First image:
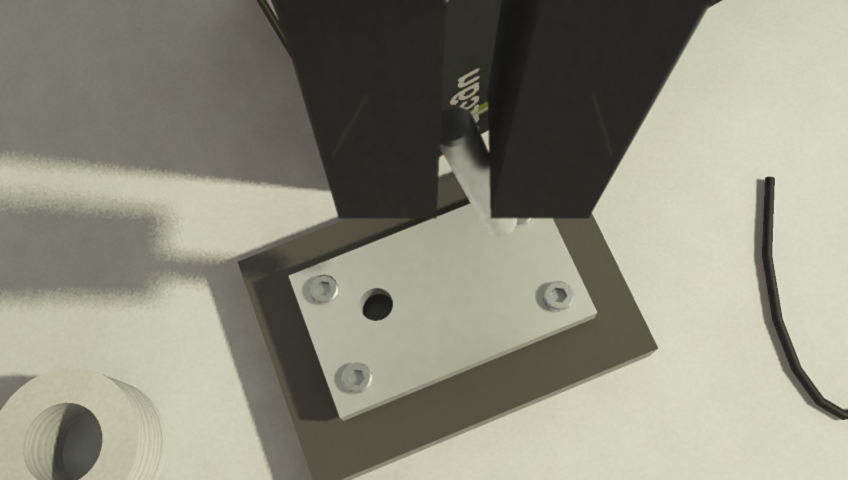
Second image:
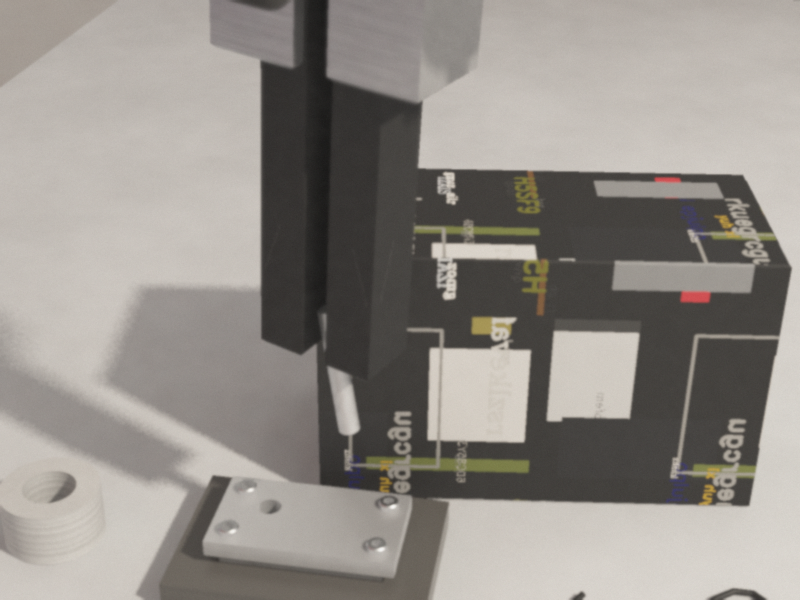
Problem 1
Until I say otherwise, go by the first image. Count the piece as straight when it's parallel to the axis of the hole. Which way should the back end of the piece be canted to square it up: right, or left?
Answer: It should be canted right.

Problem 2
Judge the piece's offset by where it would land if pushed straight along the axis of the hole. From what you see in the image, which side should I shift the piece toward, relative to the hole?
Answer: The left

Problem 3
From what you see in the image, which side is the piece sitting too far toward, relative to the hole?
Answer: The right

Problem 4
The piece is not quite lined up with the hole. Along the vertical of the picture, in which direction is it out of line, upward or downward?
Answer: Upward

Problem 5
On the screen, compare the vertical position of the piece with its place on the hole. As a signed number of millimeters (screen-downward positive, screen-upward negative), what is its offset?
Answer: -5.9 mm
